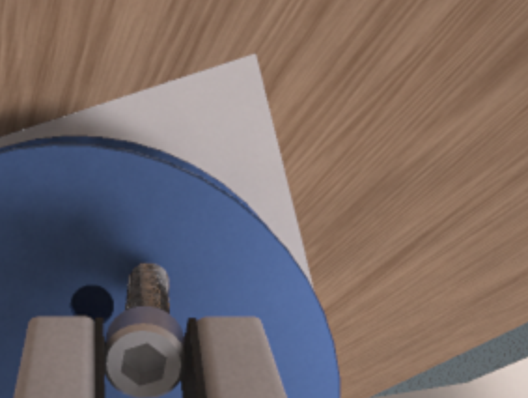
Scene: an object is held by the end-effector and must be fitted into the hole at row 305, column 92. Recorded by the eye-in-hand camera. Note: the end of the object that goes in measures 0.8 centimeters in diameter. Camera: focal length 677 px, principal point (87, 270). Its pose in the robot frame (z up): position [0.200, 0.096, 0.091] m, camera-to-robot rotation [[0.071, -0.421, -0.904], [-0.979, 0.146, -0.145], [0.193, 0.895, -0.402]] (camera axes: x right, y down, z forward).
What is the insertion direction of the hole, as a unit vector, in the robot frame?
[-0.75, -0.26, -0.61]
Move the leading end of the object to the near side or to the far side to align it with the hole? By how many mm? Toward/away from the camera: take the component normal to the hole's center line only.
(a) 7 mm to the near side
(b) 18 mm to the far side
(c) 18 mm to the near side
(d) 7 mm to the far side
d
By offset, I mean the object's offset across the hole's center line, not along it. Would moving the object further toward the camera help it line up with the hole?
No
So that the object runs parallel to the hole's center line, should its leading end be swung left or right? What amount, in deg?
1° left
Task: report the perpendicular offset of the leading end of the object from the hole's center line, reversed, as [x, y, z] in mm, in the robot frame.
[-5.3, 11.4, 1.8]
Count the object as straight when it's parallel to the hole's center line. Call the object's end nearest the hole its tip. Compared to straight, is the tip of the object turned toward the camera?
Yes
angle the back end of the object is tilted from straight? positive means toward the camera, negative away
-4°
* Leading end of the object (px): (148, 280)
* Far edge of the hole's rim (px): (90, 326)
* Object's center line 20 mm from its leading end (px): (146, 322)
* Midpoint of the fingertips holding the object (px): (142, 342)
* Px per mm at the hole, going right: 5.0
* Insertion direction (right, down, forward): [0.08, -0.27, 0.96]
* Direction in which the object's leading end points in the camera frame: [0.11, -0.33, 0.94]
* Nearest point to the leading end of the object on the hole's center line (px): (91, 308)
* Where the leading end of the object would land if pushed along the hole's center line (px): (148, 278)
